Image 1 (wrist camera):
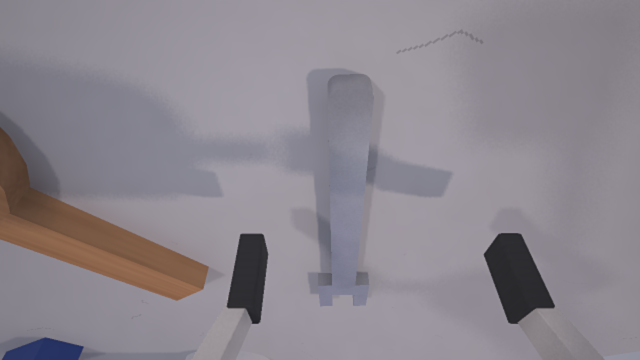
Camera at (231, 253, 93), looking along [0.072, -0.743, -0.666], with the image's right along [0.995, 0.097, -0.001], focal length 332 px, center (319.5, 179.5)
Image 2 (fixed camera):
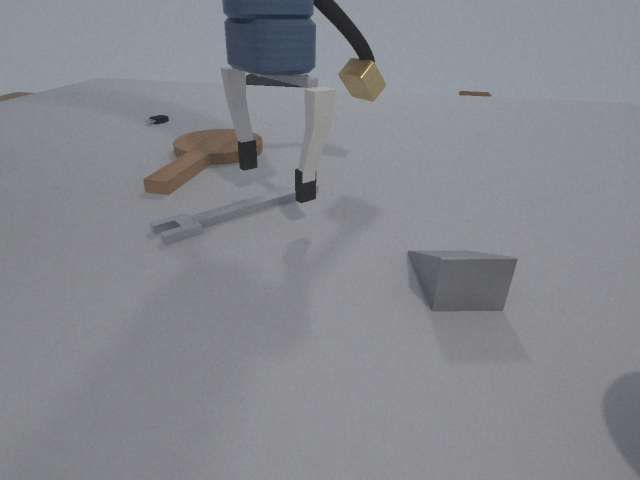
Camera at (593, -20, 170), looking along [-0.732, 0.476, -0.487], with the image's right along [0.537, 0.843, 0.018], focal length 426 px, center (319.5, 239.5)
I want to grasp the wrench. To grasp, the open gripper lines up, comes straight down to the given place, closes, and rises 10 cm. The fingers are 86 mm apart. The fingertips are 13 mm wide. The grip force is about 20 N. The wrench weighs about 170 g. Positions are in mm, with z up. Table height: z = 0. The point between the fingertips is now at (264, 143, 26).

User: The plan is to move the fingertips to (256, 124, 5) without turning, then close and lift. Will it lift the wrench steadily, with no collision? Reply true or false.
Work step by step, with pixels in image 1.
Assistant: Open fingertips: (255, 226) and (438, 226)
Their height above the table: 5 mm
Way in: clear.
The fingers overlap it by 3 mm from their tips.
Width at the pads: 13 mm
Once gripped, the pads press on it head-on.
Weight: about 170 g
Center of mass: (344, 240), 14 mm horizontally from the middle of where it's gripped
The pads can hold that.
Answer: true

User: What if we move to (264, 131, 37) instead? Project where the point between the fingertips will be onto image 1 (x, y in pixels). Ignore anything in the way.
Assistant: (373, 284)

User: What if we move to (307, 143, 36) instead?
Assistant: (494, 273)
